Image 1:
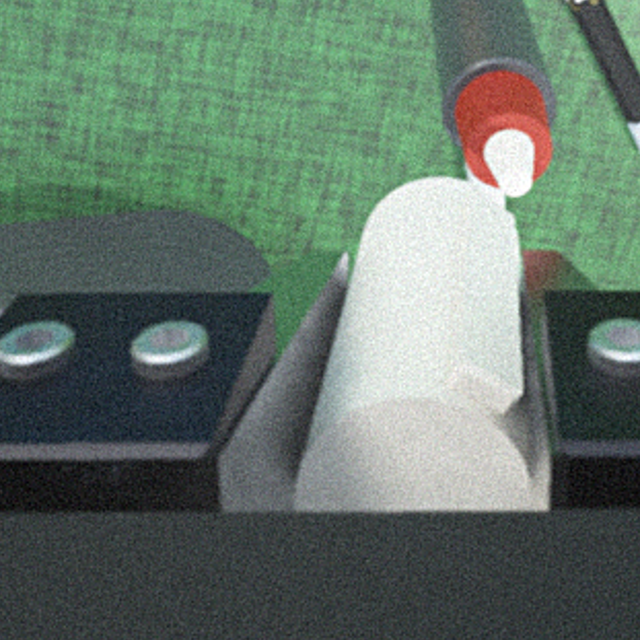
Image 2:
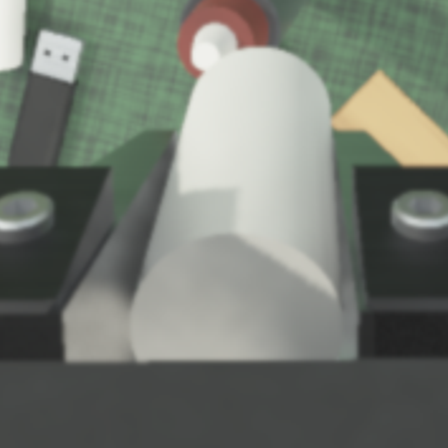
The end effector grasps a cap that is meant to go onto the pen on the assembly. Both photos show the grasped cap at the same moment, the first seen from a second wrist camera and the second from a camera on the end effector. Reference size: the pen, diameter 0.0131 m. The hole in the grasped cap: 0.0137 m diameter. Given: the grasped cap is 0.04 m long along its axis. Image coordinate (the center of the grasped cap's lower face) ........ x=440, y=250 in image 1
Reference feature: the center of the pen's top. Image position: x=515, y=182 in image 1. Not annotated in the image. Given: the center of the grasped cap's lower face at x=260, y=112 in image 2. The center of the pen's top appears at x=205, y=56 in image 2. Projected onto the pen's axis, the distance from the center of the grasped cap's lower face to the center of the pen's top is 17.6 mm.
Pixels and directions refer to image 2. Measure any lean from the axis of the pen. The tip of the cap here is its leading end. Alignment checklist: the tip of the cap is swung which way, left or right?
left
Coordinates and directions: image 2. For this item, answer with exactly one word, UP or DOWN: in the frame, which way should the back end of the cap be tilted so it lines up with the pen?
UP
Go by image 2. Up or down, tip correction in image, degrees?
Down 9.1°
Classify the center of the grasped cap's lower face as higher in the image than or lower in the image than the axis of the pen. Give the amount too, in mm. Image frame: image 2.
lower, 2.8 mm
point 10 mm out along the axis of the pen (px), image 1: x=525, y=227
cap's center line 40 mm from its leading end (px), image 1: x=414, y=502
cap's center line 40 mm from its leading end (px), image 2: x=236, y=328
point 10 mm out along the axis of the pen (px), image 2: x=189, y=73
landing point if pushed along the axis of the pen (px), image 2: x=278, y=77
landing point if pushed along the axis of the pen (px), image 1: x=433, y=167
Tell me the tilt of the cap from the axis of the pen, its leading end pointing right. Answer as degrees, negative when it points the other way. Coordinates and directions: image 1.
4.2
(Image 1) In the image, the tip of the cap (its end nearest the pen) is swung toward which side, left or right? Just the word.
right
